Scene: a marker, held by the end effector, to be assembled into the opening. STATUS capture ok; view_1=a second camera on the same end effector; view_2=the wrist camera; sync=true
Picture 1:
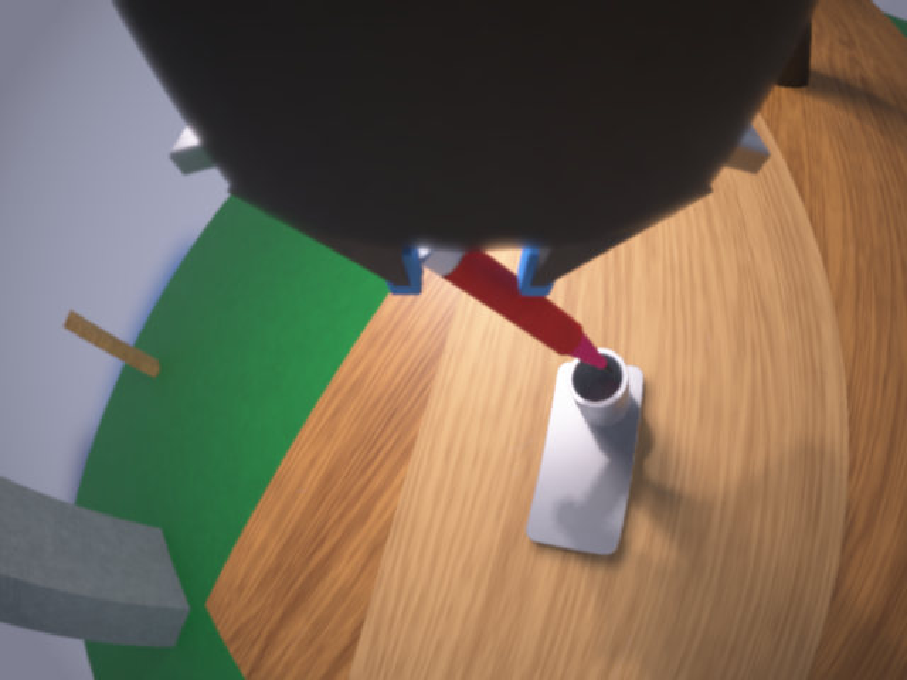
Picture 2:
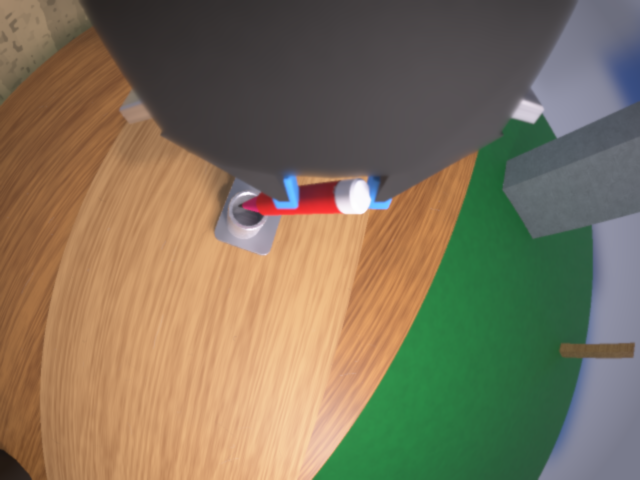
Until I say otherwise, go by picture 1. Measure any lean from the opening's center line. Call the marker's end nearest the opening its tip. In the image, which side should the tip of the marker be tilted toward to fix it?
Left
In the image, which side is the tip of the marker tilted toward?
Right
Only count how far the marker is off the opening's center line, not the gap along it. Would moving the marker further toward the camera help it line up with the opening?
No
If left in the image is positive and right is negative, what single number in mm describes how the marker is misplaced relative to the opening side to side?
-7 mm
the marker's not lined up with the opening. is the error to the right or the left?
to the right
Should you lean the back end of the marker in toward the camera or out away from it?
toward
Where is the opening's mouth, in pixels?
x=597, y=377
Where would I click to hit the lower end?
x=612, y=371
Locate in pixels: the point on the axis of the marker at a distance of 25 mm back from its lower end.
x=574, y=343
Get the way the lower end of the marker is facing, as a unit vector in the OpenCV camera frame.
[0.79, 0.45, 0.42]
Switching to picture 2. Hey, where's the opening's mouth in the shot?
x=248, y=209
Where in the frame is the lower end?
x=239, y=205
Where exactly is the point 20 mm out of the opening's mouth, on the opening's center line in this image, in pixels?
x=253, y=199
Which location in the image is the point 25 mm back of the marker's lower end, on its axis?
x=262, y=203
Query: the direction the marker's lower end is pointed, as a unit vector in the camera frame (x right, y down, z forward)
[-0.74, -0.05, 0.67]
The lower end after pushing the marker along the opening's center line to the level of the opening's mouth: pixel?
x=238, y=207
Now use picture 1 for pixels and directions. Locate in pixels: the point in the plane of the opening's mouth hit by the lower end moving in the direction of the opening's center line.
x=613, y=374
